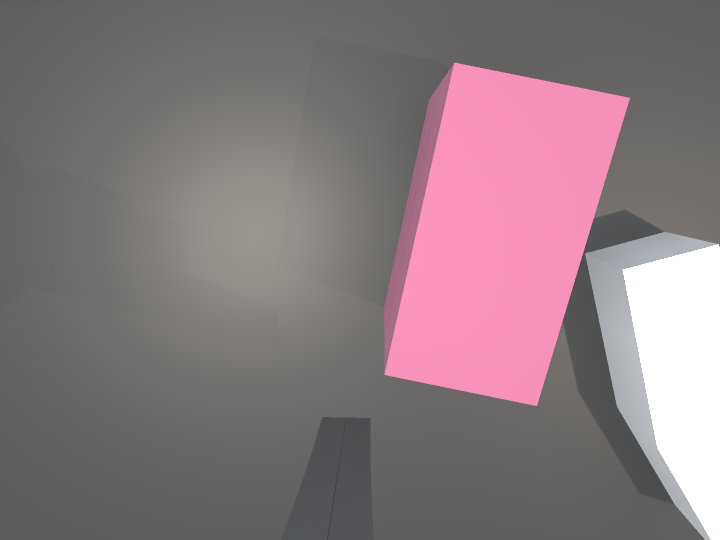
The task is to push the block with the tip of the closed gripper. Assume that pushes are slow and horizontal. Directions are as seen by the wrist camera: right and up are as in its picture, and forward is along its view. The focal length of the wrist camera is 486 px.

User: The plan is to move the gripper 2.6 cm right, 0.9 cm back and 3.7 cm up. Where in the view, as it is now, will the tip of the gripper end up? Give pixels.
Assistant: [445, 307]

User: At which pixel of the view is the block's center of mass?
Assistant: [474, 229]

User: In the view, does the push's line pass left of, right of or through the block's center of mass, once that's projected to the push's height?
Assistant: Through it

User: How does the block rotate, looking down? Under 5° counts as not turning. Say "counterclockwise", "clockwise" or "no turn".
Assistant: no turn
